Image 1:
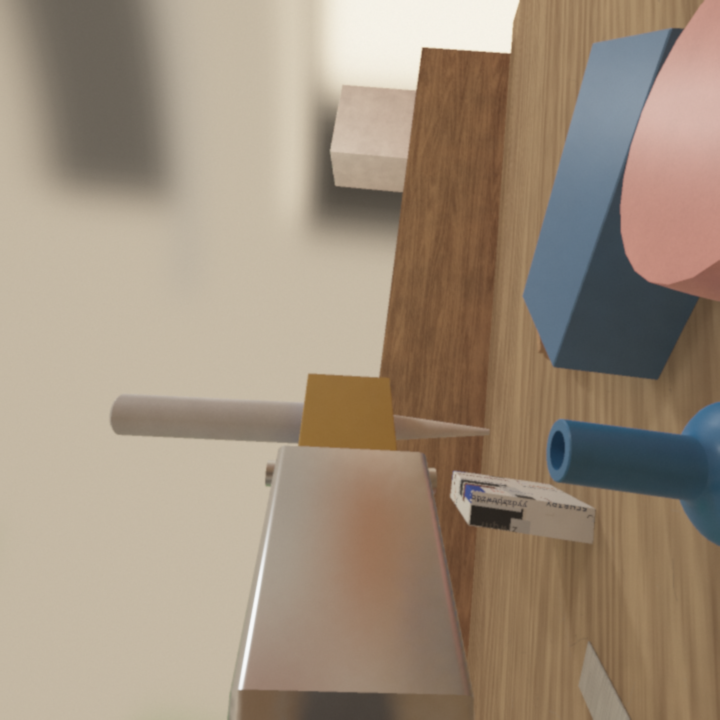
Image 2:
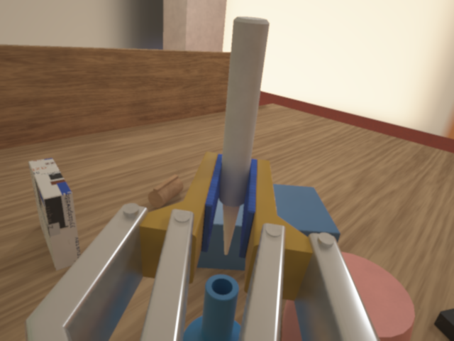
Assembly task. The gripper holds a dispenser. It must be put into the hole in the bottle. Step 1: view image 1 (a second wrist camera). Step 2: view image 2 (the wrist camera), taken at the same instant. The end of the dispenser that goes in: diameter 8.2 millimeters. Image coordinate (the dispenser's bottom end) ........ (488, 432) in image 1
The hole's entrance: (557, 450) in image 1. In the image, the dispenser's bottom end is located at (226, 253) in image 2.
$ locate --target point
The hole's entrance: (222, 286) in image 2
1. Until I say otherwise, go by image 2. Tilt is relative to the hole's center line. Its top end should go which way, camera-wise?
Away from the camera.

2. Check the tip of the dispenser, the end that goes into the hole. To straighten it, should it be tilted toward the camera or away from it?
Toward the camera

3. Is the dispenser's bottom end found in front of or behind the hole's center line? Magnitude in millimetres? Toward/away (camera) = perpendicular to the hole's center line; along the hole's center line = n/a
3.4 mm behind

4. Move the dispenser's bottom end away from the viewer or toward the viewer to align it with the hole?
toward
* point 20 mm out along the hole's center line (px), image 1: (483, 440)
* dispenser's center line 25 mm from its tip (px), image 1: (400, 427)
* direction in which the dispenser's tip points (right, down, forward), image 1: [1.00, 0.05, 0.01]
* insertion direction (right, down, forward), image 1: [0.99, 0.12, -0.08]
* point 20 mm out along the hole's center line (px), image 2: (225, 255)
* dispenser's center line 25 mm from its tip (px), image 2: (230, 213)
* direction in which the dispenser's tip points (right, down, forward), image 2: [-0.08, 0.86, 0.51]
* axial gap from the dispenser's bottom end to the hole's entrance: 18.1 mm
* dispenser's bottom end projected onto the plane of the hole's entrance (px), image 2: (222, 281)
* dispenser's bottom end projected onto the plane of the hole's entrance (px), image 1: (554, 440)
